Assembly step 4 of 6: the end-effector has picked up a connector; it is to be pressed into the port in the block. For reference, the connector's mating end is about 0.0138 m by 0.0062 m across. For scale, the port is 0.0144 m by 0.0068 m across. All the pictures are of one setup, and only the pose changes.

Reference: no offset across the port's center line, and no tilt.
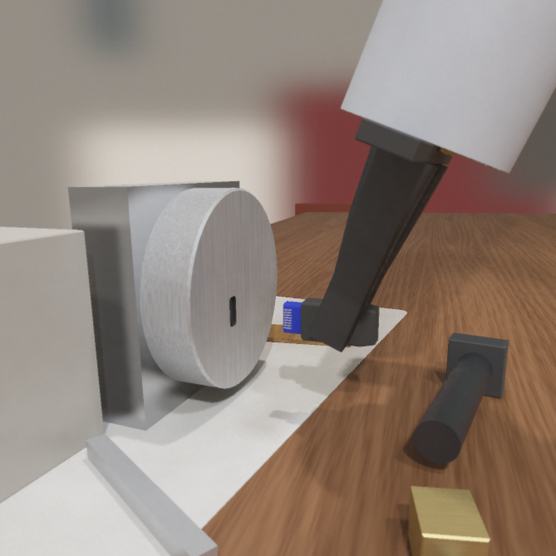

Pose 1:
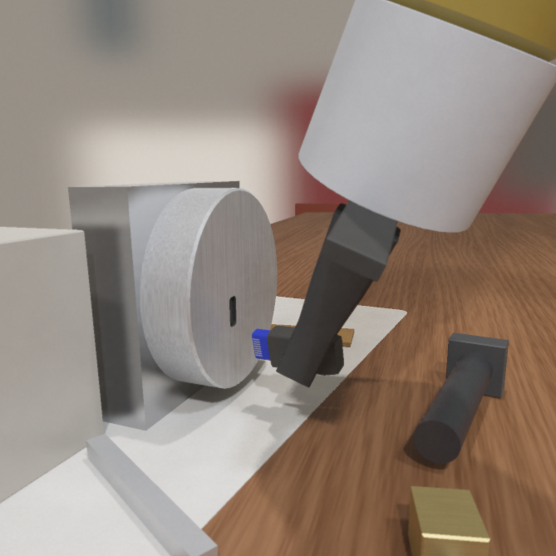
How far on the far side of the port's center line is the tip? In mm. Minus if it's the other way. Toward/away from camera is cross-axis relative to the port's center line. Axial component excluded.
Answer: 3.6
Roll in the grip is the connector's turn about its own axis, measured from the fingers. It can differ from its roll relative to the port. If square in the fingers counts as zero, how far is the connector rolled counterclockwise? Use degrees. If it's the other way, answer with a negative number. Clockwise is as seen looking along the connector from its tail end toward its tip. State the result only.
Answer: 0
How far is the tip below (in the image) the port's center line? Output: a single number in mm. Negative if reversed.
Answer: 13.6
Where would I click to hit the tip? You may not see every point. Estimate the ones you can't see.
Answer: (256, 343)
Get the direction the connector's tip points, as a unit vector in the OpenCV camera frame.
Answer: [-0.87, -0.07, 0.49]
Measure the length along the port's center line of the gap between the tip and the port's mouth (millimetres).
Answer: 12.1 mm

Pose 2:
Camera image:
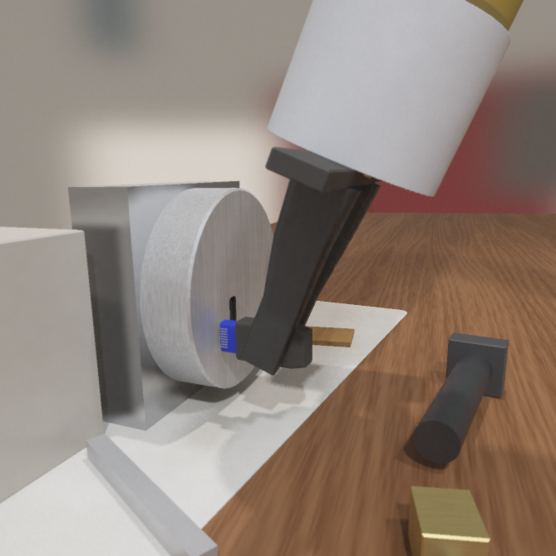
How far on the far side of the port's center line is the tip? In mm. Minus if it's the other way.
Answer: -11.1
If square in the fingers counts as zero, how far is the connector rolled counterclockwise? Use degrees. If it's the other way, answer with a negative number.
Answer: 0
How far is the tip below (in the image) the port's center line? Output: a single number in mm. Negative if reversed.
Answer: 11.3
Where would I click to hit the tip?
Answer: (223, 335)
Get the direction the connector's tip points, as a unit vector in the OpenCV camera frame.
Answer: [-0.88, -0.08, 0.46]
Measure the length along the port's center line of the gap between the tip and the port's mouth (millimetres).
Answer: 2.2 mm

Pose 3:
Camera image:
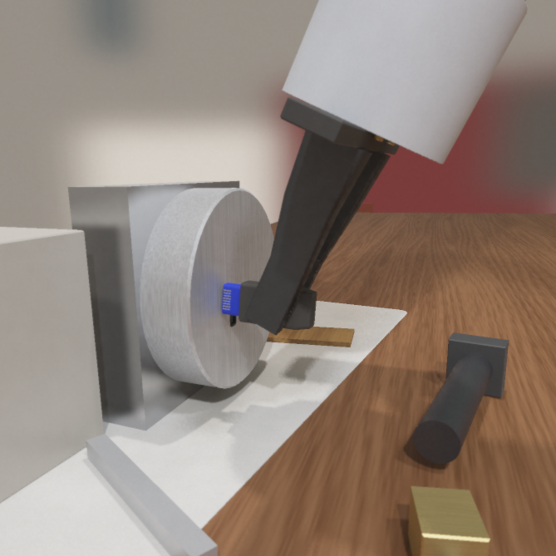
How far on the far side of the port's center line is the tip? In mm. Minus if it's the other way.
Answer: -11.0
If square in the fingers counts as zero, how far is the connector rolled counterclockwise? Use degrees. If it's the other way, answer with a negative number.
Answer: -5
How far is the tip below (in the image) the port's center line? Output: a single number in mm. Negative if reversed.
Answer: -5.7
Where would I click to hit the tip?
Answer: (225, 298)
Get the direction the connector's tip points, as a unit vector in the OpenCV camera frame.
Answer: [-0.93, -0.12, 0.34]
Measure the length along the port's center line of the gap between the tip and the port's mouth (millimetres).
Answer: 0.9 mm
